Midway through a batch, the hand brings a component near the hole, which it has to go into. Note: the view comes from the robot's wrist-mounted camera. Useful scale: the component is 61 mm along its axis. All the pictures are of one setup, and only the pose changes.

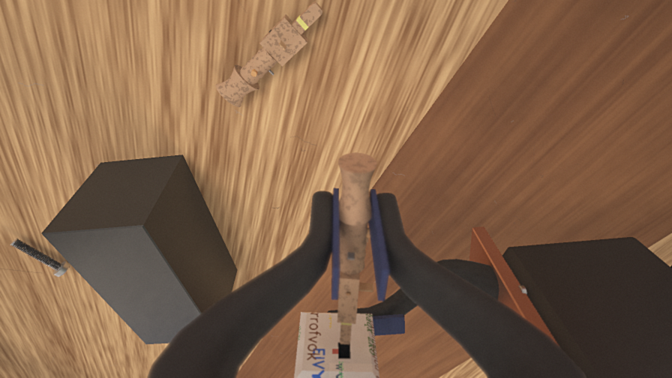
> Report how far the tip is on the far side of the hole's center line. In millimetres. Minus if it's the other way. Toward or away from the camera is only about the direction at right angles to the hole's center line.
+0.1
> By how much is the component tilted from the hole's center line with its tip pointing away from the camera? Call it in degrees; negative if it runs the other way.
-5
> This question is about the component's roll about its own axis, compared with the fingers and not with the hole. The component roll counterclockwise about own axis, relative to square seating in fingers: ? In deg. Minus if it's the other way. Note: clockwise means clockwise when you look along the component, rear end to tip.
-4
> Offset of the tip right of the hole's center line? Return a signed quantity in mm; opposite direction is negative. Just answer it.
0.0

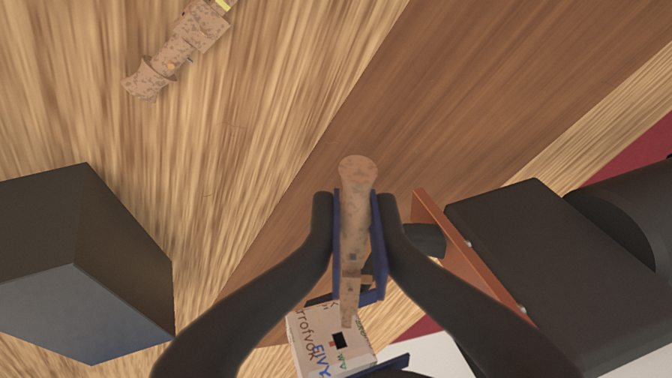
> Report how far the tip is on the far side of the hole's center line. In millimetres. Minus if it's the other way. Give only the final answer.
+0.7
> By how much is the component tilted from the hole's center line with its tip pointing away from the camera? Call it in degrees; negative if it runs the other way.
-6
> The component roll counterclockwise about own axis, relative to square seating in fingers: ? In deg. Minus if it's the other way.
0
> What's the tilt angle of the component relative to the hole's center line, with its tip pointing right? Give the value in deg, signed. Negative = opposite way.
+2
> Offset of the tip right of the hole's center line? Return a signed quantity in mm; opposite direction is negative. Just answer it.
+1.3

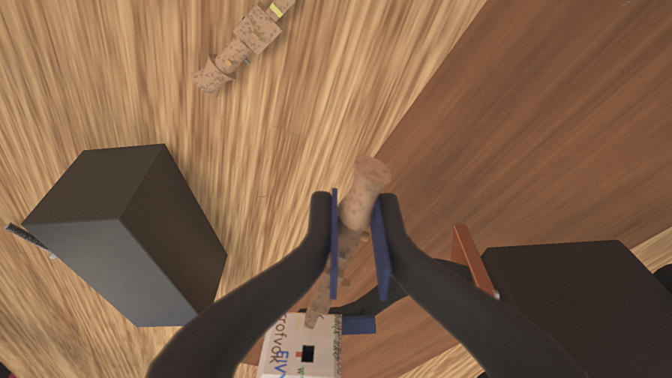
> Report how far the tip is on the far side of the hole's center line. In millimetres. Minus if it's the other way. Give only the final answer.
+6.6
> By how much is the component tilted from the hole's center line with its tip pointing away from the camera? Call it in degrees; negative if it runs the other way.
-1
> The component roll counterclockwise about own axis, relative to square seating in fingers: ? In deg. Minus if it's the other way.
-3
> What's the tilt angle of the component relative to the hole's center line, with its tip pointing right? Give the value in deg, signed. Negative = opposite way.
-16
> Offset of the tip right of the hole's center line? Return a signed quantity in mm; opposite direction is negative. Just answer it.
+0.3

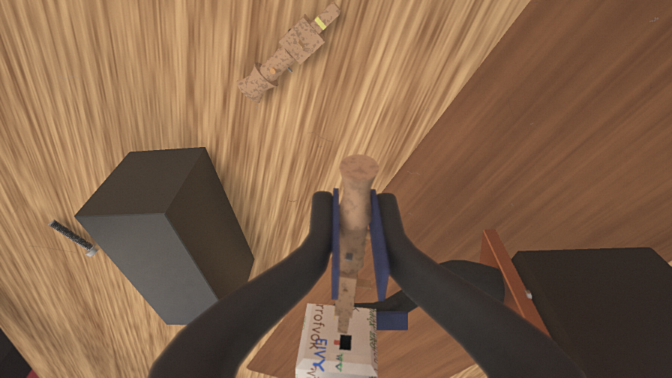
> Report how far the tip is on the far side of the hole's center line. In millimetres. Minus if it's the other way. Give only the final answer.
+0.4
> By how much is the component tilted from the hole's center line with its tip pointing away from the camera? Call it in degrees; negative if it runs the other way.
0
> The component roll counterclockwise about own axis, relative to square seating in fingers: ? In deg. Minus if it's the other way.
-9
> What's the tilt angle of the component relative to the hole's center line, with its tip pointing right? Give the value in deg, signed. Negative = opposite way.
-1
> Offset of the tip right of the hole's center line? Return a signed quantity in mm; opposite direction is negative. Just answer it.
-1.2
